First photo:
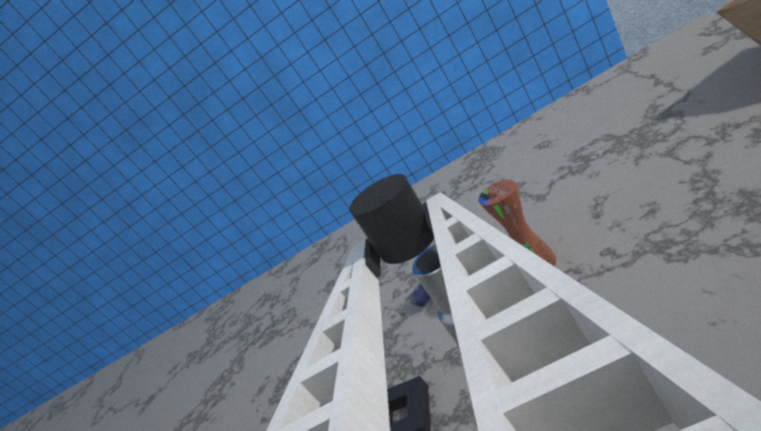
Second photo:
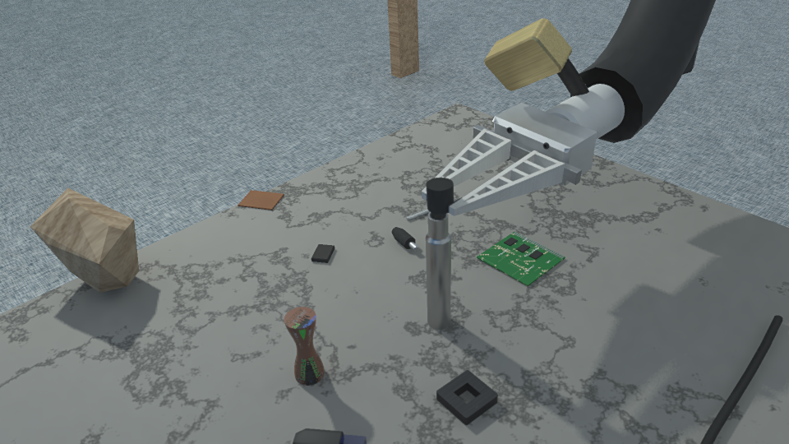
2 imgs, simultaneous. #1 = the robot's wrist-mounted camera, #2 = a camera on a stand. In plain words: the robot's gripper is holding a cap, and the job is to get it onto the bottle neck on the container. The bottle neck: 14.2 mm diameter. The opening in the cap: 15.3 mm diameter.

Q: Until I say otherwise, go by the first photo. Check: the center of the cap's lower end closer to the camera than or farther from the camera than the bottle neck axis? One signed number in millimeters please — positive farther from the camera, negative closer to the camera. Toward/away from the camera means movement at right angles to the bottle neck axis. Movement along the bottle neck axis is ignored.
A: 1.4
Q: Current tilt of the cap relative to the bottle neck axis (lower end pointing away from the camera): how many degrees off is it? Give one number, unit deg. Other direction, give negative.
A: 1
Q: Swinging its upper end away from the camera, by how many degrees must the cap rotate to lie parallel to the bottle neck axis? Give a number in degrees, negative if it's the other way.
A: 1
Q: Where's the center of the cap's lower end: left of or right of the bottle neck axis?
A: Left
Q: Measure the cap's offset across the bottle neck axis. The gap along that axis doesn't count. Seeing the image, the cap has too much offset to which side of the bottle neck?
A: The left
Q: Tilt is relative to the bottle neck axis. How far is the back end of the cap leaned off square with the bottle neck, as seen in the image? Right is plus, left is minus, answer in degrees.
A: 3°
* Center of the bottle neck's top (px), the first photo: (432, 258)
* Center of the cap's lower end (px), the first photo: (408, 243)
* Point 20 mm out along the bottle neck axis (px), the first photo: (396, 207)
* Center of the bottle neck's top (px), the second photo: (438, 214)
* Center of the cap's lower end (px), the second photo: (440, 207)
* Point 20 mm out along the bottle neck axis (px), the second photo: (437, 190)
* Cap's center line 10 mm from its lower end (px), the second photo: (440, 194)
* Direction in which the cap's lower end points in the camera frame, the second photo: [0.07, 0.84, 0.54]
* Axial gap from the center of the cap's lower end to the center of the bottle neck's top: 7.9 mm
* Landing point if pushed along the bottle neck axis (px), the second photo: (440, 217)
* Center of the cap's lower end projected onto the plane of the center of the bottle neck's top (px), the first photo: (422, 262)
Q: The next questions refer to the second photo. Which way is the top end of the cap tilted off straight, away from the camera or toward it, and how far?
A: Away from the camera, 2 degrees
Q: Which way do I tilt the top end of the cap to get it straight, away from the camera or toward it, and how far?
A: Toward the camera, 2 degrees
